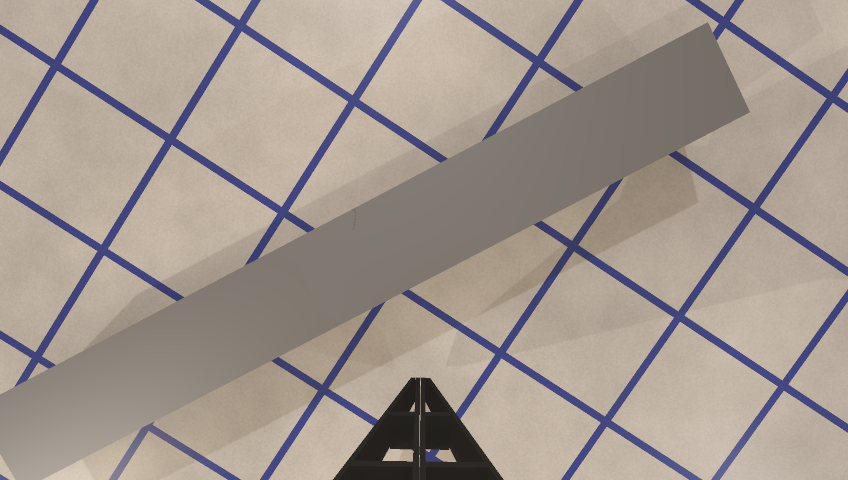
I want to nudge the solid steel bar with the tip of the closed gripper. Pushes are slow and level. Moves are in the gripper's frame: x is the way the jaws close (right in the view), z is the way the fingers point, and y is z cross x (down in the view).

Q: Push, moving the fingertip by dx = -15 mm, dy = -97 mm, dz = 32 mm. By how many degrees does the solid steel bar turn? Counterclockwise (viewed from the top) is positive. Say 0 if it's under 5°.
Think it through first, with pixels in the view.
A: The push goes from [420, 389] to [379, 96].
In the view, it goes mostly up.
The center of mass is at [362, 258].
The push's line passes right of the center of mass.
Pushing up, right of the center of mass, turns it counterclockwise.
Answer: 14
